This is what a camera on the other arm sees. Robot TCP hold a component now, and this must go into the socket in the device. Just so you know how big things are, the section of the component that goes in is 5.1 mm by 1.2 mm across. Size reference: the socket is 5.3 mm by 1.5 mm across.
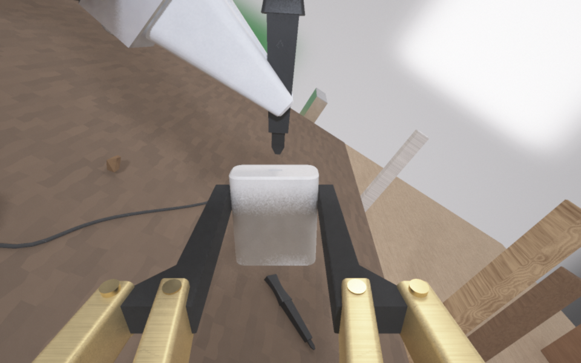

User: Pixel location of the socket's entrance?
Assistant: (275, 170)
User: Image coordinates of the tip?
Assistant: (277, 154)
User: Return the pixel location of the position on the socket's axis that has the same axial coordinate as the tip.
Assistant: (275, 158)
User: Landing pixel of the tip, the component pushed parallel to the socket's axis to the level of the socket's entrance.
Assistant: (277, 165)
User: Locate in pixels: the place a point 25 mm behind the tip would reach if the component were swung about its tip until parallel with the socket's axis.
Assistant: (276, 89)
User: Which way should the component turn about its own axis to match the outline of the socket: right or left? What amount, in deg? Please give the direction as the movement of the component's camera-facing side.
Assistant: Hard to tell from this view: probably between 7° left and 29° right. A closer look or another angle would help.
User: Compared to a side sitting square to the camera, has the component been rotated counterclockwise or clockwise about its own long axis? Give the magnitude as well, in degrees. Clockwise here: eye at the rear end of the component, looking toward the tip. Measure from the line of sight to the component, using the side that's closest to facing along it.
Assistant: Can't tell exactly from this view: probably between 23° clockwise and 14° counterclockwise. A closer look or another angle would help.
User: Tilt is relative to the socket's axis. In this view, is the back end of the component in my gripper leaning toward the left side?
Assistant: No
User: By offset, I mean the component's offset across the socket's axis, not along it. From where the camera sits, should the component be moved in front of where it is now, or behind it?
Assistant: in front
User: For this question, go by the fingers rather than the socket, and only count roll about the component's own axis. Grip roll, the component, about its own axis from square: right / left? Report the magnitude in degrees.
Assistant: Unclear from this view: somewhere between 9° left and 28° right. A closer look or another angle would help.
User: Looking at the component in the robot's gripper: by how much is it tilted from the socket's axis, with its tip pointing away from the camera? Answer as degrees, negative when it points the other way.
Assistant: -1
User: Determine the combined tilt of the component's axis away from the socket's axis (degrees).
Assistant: 3
